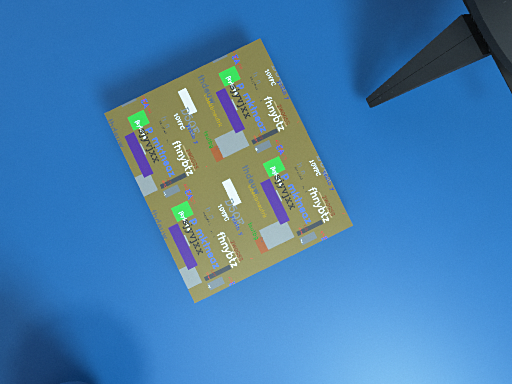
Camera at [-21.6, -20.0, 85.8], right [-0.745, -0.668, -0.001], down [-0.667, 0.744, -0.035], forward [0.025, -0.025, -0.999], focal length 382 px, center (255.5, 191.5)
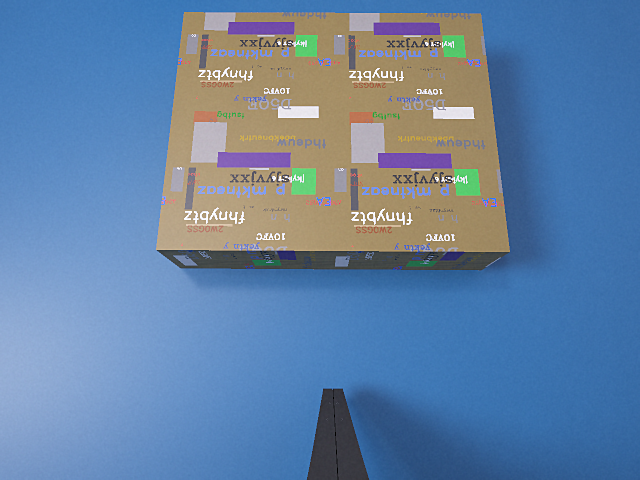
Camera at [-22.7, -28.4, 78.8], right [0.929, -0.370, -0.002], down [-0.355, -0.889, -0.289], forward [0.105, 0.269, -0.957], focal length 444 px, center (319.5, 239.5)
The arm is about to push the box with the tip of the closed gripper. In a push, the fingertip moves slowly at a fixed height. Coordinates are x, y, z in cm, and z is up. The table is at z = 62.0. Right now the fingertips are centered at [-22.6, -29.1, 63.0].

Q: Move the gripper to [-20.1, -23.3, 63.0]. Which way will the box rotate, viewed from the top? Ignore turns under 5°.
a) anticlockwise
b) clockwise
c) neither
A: c

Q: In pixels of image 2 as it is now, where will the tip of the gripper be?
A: [334, 217]

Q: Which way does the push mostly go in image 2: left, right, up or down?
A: up
